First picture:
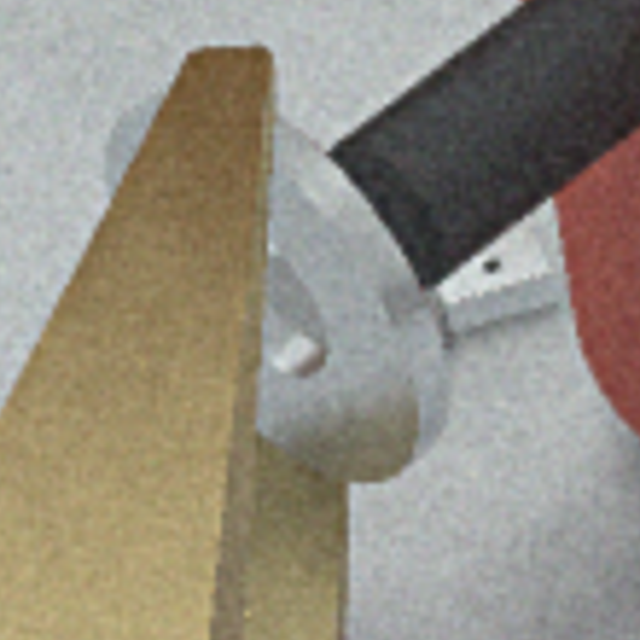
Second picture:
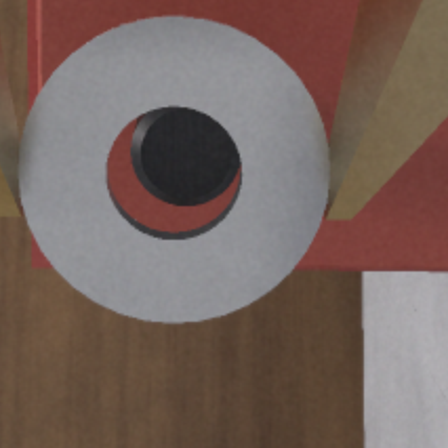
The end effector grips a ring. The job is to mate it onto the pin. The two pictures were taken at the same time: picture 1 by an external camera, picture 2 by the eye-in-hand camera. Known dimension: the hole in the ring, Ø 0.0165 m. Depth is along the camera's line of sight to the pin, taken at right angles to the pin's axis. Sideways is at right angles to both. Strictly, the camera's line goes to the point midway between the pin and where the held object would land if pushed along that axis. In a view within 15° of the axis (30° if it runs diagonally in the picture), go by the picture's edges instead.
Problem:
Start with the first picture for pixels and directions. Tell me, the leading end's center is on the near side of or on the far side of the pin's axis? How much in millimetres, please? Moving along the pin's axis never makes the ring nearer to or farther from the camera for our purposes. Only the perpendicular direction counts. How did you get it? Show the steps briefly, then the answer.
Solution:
Leading end at [293, 268], pin at [373, 224]
Gap along the axis ≈ 9.1 mm
Pushed straight on, it lands at [369, 209]
Its miss has a component of 5.6 px to the near side
Scale that way ≈ 5.3 px/mm
Offset = 5.6 / 5.3 = 1.1 mm
Answer: 1.1 mm to the near side
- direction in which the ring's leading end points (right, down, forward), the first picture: [0.72, -0.48, 0.50]
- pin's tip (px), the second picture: [186, 153]
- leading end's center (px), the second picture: [174, 167]
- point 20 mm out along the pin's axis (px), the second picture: [188, 183]
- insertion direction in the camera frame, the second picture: [-0.01, -0.30, 0.95]
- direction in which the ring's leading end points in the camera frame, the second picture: [-0.01, -0.30, 0.95]
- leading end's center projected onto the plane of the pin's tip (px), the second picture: [174, 155]
